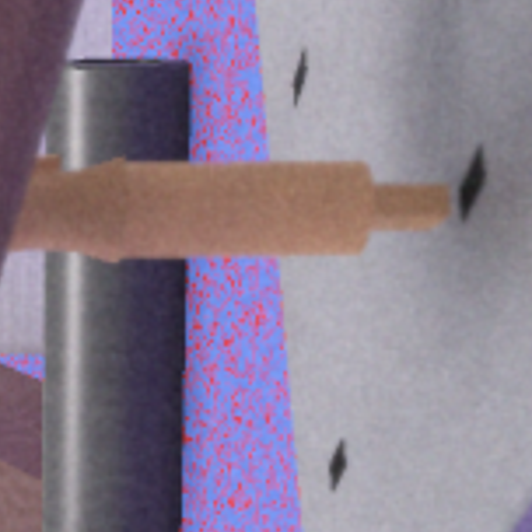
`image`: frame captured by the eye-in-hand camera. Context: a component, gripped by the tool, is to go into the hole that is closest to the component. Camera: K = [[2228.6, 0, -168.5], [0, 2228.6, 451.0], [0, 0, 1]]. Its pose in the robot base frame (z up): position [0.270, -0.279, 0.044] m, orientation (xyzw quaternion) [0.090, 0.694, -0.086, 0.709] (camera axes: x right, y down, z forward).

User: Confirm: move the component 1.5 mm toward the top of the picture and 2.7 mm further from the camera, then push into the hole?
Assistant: No. That move goes the wrong way. Roll the component 19 degrees anticlockwise, as seen from its tail end. Shift the component 1.5 mm toward the top of the picture and 2.7 mm nearer to the camera. Then push it straight in.
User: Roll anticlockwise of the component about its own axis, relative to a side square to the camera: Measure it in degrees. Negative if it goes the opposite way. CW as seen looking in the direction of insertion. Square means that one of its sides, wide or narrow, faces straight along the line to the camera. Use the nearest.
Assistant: 11
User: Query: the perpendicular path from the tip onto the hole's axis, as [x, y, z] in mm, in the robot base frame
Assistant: [-3.0, -0.4, 0.0]
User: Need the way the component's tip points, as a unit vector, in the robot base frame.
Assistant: [-0.01, 0.00, -1.00]
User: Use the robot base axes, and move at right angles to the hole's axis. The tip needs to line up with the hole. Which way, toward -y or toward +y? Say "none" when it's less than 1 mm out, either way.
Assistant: none
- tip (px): (440, 207)
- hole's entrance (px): (471, 184)
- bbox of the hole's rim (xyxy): [457, 138, 486, 229]
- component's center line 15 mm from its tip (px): (210, 209)
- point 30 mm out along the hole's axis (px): (5, 189)
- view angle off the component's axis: 76 degrees
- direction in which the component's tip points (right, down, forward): [1.00, -0.01, -0.03]
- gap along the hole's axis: 1.3 mm
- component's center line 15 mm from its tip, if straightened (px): (210, 209)
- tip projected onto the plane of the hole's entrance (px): (460, 207)
